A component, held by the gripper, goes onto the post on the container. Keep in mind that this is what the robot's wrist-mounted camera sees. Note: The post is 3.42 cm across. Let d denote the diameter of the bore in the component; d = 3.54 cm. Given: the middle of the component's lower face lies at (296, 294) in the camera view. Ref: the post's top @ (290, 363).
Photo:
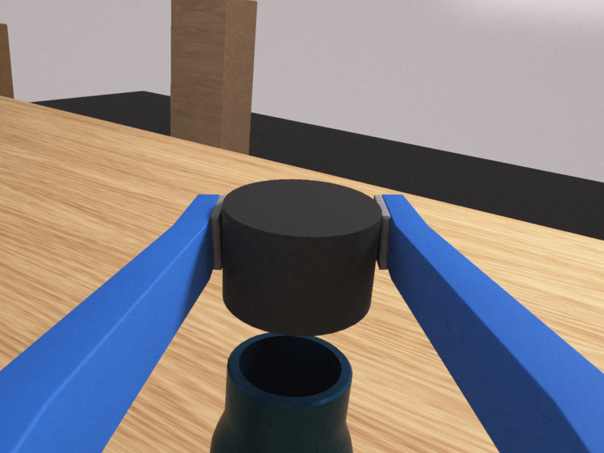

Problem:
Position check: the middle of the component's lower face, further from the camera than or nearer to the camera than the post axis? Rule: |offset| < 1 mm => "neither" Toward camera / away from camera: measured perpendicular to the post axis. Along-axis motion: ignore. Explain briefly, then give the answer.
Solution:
Lower end at (296, 294), post at (290, 363)
Gap along the axis ≈ 20.4 mm
Pushed straight on, it lands at (290, 360)
Its miss has a component of 3.6 px further from the camera
Scale that way ≈ 2.14 px/mm
Offset = 3.6 / 2.14 = 1.7 mm
=> further

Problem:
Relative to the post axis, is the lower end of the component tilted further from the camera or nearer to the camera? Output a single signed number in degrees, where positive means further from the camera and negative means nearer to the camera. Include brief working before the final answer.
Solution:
Lower end at (296, 294)
20 mm back along its center line: (301, 224)
If it were straight, that would be at (303, 223)
The difference has a component of 1.0 px nearer to the camera
At about 1.43 px/mm, that's 1.0 / 1.43 = 0.7 mm
Its tail end leans asin(0.7 / 20) = 2° that way, so its lower end points further from the camera
=> 2

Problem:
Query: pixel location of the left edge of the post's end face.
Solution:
(230, 357)

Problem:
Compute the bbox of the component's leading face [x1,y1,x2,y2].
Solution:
[222, 261, 370, 337]

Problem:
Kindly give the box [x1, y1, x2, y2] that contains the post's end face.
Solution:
[229, 331, 350, 403]

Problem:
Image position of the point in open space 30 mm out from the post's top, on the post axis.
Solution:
(300, 264)

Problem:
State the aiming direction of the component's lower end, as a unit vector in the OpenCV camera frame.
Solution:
[-0.06, 0.92, 0.39]

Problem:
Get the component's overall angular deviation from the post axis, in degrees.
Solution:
3°

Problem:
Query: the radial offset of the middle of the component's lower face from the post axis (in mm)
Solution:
1.7 mm
